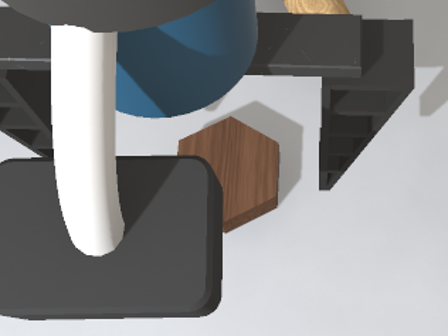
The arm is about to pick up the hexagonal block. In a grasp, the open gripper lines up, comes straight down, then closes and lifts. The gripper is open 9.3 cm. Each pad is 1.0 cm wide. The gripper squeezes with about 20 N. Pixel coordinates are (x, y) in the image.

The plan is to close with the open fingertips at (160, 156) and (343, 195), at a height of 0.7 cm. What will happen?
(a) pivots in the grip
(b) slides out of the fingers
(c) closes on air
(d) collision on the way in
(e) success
e
